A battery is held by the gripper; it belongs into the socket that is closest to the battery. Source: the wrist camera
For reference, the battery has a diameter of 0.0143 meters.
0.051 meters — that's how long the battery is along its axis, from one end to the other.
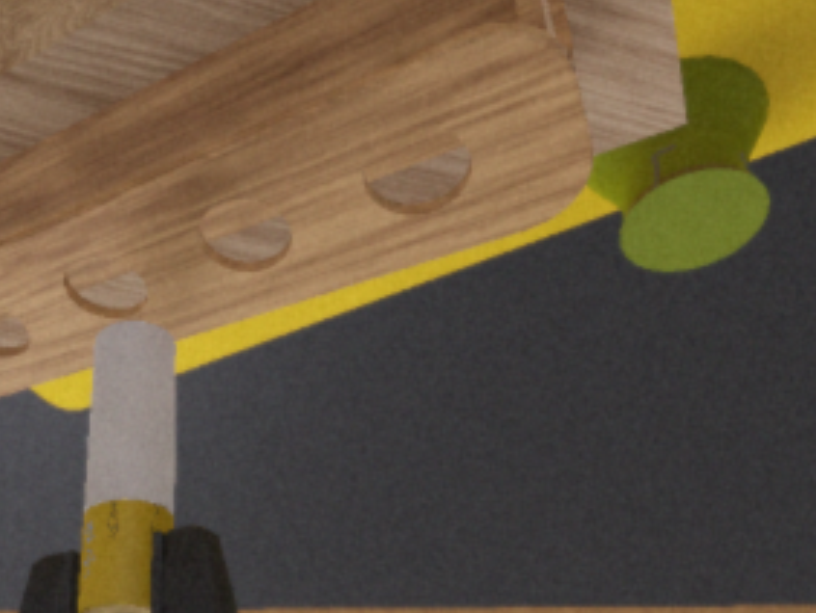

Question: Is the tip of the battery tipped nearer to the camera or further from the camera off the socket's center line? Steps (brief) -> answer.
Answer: Tip at (135, 343)
30 mm back along its center line: (129, 497)
If it were straight, that would be at (104, 488)
The difference has a component of 5.3 px further from the camera
At about 3.01 px/mm, that's 5.3 / 3.01 = 1.8 mm
Its rear end leans asin(1.8 / 30) = 3° that way, so its tip points nearer to the camera
Final answer: nearer
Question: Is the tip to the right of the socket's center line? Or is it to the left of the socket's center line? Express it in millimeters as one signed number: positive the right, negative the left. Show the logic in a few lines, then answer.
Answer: Tip at (135, 343), socket at (105, 289)
Gap along the axis ≈ 8.5 mm
Pushed straight in, it lands at (143, 307)
Its miss has a component of 40.6 px to the right
Scale that way ≈ 5.59 px/mm
Offset = 40.6 / 5.59 = 7.3 mm
Final answer: 7.3
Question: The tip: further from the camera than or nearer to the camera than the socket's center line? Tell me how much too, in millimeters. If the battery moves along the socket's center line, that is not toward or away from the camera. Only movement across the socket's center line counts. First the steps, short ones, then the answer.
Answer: Tip at (135, 343), socket at (105, 289)
Gap along the axis ≈ 8.5 mm
Pushed straight in, it lands at (143, 307)
Its miss has a component of 8.5 px further from the camera
Scale that way ≈ 3.75 px/mm
Offset = 8.5 / 3.75 = 2.3 mm
Final answer: further, 2.3 mm
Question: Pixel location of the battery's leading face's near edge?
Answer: (142, 319)
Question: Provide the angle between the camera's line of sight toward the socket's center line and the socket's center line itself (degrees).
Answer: 48°
